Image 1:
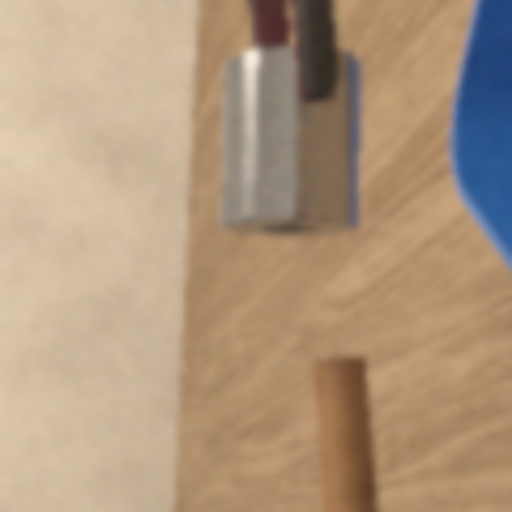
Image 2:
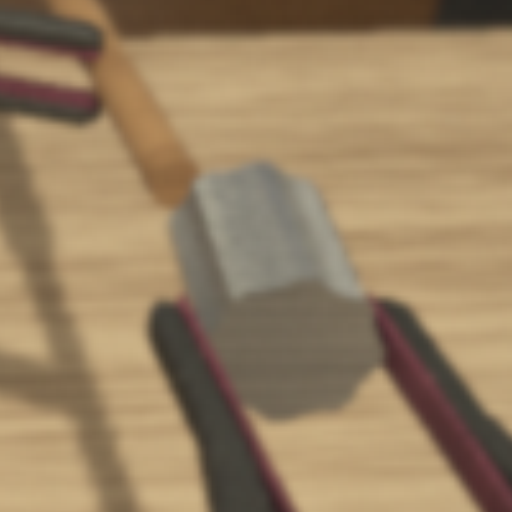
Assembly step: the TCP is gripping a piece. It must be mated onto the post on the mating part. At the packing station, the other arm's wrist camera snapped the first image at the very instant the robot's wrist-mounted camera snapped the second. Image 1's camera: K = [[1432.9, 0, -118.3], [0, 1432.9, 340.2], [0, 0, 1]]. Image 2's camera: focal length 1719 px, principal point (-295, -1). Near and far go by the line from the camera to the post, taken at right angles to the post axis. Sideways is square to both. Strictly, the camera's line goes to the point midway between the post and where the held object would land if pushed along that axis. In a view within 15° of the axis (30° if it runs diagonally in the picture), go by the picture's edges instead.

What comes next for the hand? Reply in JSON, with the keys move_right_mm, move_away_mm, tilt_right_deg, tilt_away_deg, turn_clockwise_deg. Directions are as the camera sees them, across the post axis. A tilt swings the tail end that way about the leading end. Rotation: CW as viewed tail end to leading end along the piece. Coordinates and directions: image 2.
{"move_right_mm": -3.9, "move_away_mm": 2.3, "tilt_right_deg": 7, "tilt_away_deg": 0, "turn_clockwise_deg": 0}
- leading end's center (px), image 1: (288, 228)
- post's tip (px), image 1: (339, 360)
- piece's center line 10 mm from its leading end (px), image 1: (290, 145)
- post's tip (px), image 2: (176, 185)
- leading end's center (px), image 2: (247, 227)
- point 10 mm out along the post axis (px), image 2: (203, 231)
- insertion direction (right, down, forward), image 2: [-0.02, -0.38, 0.93]
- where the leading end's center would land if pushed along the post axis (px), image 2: (199, 152)
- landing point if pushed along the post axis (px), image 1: (299, 363)

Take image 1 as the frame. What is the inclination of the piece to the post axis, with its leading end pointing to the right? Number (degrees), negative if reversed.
-5

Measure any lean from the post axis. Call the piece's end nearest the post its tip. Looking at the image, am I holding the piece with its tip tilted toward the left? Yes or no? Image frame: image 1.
Yes

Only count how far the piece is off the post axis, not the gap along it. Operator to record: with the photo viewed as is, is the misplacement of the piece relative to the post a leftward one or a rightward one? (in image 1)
Leftward
